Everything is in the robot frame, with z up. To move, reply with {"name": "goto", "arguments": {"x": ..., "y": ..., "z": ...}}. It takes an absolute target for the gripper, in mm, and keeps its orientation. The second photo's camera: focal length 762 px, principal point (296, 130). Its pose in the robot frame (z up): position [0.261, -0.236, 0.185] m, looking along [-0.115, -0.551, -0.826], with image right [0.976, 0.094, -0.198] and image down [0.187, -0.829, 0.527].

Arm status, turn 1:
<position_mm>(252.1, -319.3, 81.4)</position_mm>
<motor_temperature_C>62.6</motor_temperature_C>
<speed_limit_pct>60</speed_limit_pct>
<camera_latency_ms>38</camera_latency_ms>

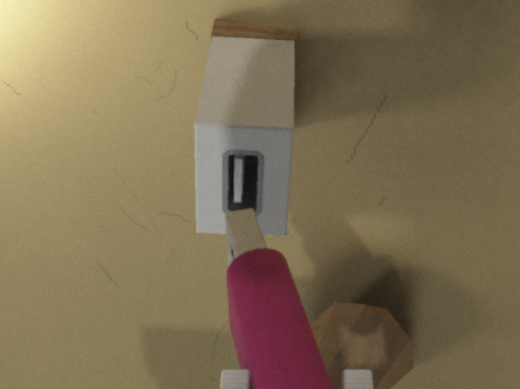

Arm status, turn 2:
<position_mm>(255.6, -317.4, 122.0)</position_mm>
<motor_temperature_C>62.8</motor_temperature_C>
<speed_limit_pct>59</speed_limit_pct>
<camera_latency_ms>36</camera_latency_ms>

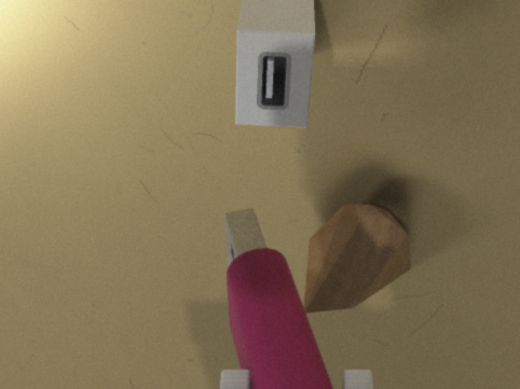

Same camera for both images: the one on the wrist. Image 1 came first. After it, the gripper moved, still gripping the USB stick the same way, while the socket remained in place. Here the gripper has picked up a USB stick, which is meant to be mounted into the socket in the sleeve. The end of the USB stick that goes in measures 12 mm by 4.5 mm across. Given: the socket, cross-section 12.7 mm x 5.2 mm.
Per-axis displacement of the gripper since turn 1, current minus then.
(3.5, 1.9, 40.6)
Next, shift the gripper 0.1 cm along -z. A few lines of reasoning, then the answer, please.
Now at (255.6, -317.4, 122.0)
Move by (0.0, 0.0, -1.0)
x: 255.6 + 0.0 = 255.6
y: -317.4 + 0.0 = -317.4
z: 122.0 - 1.0 = 121.0
=> {"name": "goto", "arguments": {"x": 255.6, "y": -317.4, "z": 121.0}}
